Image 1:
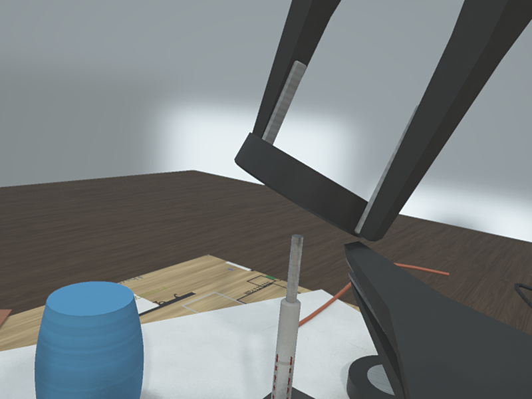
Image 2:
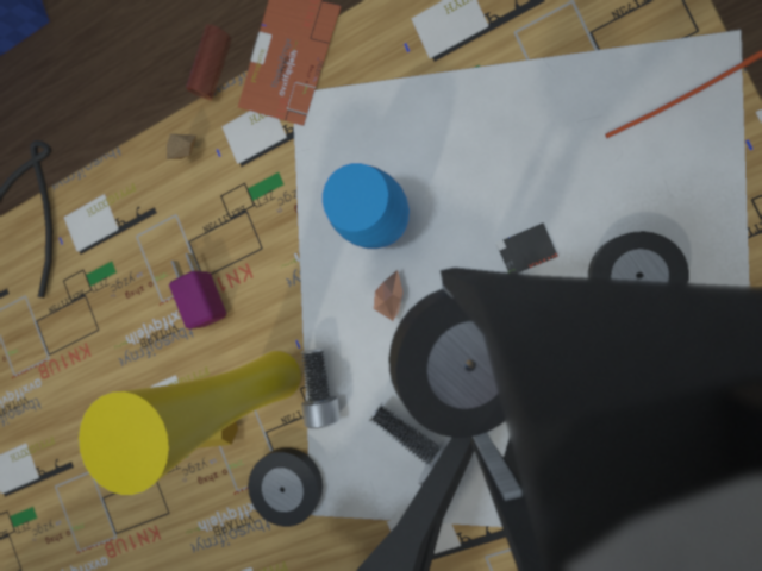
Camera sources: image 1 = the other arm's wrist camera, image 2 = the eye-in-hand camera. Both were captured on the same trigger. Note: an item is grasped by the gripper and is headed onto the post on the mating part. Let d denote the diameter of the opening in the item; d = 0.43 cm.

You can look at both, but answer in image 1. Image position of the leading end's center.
(298, 199)
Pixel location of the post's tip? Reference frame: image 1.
(297, 236)
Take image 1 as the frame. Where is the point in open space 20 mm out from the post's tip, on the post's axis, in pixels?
(303, 179)
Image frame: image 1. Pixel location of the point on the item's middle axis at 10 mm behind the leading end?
(313, 174)
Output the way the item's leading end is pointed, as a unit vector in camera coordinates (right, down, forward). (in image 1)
[-0.51, 0.86, 0.10]
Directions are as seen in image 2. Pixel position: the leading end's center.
(457, 355)
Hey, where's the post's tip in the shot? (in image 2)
(457, 356)
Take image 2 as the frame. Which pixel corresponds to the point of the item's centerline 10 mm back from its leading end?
(468, 364)
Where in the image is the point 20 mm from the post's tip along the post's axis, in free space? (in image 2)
(455, 365)
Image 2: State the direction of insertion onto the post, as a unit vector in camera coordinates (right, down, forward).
[0.19, -0.02, 0.98]
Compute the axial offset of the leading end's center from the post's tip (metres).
0.0126
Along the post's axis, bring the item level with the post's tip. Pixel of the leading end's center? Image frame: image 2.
(458, 351)
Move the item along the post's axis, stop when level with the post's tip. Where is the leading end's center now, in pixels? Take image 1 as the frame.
(295, 234)
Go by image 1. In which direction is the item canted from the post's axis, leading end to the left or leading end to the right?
Left
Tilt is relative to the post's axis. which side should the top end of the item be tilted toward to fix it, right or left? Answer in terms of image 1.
left
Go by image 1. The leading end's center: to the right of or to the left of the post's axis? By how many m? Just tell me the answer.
0.0009 m left
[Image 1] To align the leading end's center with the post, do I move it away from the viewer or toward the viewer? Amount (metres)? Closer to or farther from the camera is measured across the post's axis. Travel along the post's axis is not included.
0.0020 m toward
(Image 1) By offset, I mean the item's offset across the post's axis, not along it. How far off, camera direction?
2.0 mm too far from the camera.
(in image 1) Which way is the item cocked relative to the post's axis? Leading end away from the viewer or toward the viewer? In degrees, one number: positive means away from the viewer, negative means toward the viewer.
-7
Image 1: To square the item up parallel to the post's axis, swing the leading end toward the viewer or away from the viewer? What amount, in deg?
7 deg away
